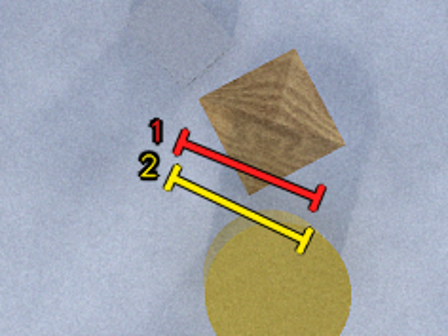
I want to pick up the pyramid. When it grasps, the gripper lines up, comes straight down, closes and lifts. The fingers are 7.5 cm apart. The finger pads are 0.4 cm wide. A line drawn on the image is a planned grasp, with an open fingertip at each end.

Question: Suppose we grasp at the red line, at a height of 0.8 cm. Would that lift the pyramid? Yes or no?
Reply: No
